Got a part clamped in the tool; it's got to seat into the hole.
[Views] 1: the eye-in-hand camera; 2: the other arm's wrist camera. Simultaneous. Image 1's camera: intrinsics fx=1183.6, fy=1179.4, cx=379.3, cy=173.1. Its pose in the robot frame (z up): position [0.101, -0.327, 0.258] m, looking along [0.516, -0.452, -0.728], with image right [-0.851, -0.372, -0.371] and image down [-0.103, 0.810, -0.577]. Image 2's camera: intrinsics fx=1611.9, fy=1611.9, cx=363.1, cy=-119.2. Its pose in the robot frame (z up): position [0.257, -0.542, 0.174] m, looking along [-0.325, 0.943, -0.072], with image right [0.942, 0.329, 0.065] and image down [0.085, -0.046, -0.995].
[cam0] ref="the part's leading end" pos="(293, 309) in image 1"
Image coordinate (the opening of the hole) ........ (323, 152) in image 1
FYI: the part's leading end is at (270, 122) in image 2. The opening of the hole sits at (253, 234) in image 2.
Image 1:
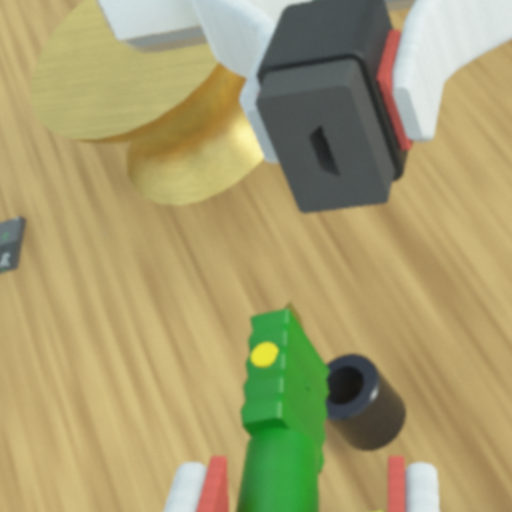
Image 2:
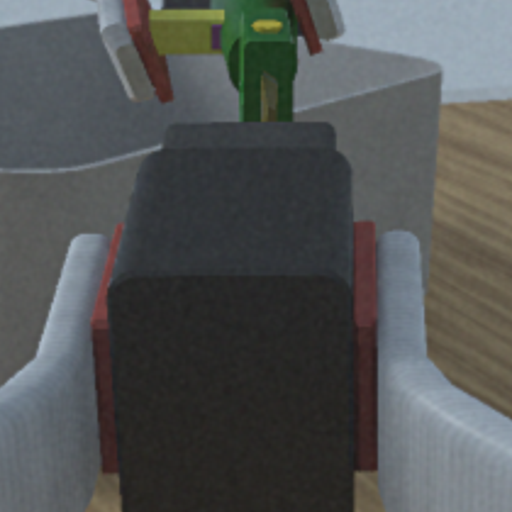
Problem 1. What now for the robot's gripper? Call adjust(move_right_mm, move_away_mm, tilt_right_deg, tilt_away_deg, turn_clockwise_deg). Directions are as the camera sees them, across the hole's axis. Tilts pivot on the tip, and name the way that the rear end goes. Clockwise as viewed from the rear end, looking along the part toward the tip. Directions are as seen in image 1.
adjust(-2.3, -3.8, -9, -5, 3)
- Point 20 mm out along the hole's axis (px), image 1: (297, 237)
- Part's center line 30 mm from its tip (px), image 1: (278, 509)
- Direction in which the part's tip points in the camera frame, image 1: [0.01, -0.71, 0.70]
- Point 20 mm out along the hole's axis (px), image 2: (265, 129)
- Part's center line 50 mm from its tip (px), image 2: (254, 5)
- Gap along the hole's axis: 29.9 mm
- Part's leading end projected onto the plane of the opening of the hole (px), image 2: (254, 276)
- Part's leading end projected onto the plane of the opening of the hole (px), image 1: (332, 174)
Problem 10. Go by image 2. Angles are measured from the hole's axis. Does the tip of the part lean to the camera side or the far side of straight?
It leans to the camera side, by 9.5°.
